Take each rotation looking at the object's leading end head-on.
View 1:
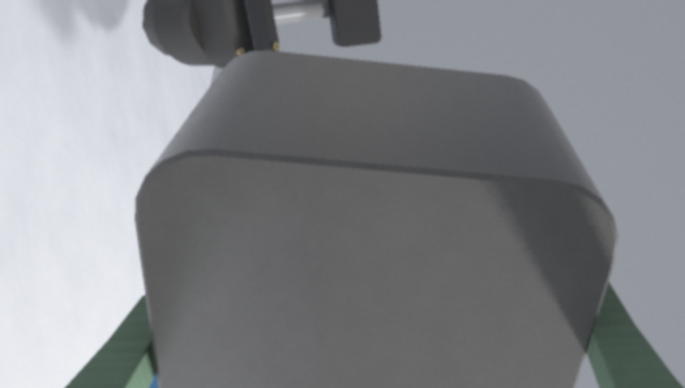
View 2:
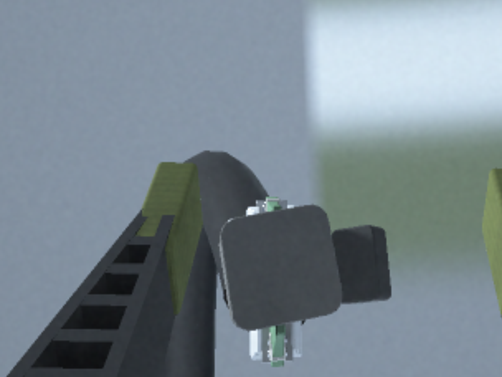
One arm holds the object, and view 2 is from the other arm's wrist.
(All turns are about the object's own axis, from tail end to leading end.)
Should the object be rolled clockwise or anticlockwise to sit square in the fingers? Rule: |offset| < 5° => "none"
Clockwise

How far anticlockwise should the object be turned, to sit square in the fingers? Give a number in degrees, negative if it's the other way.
-8
